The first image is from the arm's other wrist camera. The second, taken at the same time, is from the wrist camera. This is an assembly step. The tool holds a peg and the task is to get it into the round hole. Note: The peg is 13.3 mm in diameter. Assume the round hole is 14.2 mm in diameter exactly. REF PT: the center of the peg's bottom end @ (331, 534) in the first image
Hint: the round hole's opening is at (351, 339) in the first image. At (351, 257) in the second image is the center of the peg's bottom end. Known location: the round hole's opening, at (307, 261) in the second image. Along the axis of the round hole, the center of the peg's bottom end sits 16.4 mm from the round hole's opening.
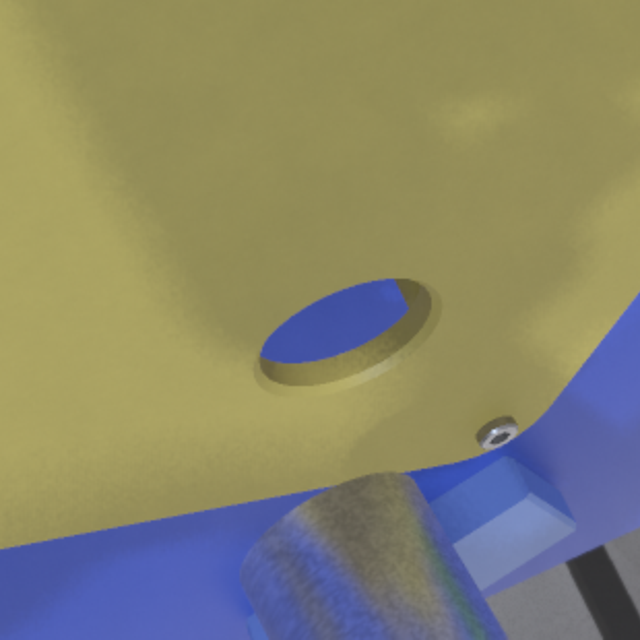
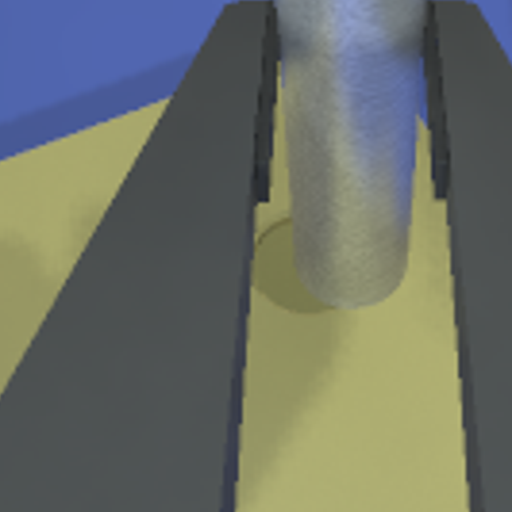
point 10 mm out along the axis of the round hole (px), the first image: (397, 441)
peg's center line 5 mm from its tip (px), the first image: (362, 590)
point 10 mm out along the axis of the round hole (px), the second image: (313, 227)
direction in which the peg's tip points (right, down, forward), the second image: [0.00, 0.62, 0.78]
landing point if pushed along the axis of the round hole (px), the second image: (338, 311)
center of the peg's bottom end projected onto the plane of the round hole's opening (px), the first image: (256, 351)
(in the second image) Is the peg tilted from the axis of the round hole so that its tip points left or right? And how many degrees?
6° right
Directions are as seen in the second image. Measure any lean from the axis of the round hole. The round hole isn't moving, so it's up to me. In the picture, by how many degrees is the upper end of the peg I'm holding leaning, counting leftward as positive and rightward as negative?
6°
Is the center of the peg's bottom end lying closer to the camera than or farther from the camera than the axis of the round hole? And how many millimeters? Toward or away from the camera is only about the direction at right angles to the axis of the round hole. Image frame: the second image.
6 mm closer
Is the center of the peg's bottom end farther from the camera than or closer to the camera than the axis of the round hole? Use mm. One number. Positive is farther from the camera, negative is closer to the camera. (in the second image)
-6
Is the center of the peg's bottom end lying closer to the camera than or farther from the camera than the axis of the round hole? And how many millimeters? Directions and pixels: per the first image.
4 mm closer
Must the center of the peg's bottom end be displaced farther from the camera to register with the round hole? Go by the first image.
yes
